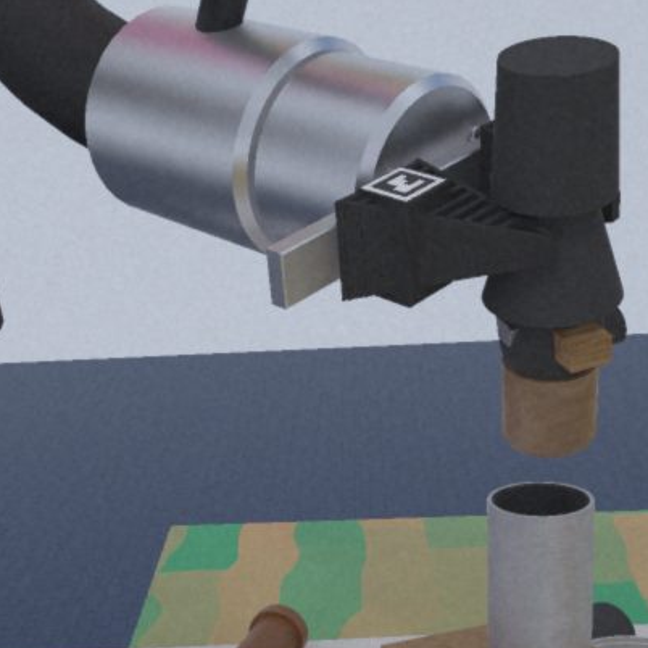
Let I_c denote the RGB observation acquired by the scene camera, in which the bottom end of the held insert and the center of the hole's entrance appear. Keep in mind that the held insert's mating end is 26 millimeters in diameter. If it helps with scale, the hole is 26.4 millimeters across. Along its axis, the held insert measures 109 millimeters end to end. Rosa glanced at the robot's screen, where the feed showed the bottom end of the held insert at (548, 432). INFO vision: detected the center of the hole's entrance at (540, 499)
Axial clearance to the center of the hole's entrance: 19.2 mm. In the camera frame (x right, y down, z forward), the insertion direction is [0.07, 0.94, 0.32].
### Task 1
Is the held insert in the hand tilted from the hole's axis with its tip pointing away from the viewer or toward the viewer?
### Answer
Away
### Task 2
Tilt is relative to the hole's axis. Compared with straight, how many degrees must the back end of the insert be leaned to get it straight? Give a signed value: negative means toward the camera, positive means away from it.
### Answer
+16°
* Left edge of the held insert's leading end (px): (504, 432)
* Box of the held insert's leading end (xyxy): [504, 409, 592, 457]
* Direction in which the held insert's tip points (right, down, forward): [0.12, 0.81, 0.57]
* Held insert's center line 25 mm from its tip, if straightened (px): (549, 347)
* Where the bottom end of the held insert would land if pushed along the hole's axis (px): (548, 495)
